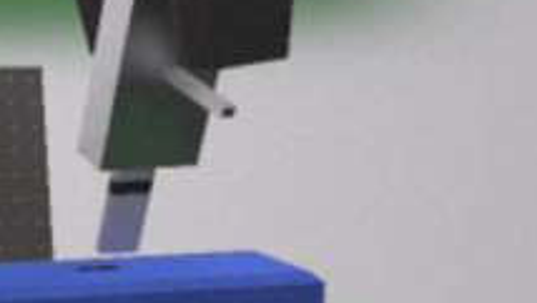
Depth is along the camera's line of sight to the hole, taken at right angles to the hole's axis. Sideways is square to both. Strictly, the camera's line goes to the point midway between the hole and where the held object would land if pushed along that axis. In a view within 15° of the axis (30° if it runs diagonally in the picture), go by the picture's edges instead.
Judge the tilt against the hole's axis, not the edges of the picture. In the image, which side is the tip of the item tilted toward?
Left
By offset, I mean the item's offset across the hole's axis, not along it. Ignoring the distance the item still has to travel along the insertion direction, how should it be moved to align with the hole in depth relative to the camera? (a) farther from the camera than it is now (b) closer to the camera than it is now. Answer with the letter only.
b
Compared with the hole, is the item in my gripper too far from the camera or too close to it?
It's too far from the camera.
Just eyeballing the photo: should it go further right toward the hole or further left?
It should go further left.
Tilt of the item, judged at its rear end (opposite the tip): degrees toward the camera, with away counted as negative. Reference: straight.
16°
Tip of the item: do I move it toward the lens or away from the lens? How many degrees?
Toward the lens, 16°
